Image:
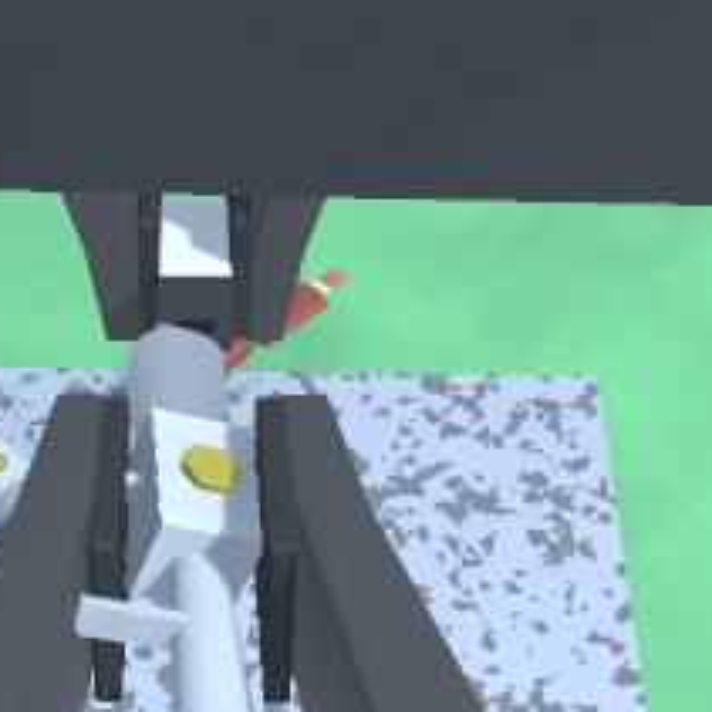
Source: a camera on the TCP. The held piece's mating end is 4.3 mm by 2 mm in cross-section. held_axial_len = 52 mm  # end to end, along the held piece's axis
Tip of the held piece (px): (171, 332)
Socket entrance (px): (194, 329)
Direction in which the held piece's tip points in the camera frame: [-0.06, -0.50, 0.87]
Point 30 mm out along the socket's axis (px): (195, 520)
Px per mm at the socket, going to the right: 8.3

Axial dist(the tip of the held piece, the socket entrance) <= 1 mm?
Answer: No
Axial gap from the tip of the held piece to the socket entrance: 3.7 mm
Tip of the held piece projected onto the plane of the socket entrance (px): (172, 312)
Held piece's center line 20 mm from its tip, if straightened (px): (169, 455)
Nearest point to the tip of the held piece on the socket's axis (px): (194, 348)

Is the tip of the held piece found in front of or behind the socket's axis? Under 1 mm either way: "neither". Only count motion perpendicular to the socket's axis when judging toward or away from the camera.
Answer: In front

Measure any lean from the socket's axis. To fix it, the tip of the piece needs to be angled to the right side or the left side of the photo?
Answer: It needs to be angled to the right side.

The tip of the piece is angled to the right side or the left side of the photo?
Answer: It is angled to the left side.

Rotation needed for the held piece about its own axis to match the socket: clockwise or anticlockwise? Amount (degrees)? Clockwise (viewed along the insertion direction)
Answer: Unclear from this view: somewhere between 9° anticlockwise and 38° anticlockwise. I'd look again from closer, or from another side.
